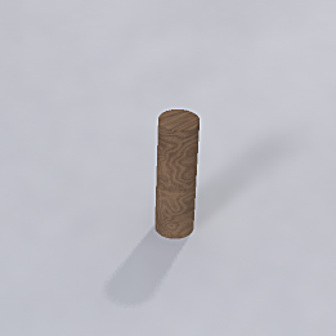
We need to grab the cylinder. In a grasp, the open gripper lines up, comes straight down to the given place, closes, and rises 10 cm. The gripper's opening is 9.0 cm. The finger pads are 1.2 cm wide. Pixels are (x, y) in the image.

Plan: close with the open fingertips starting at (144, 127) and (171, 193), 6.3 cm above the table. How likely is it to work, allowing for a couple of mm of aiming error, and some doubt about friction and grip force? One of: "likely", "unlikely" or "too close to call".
too close to call
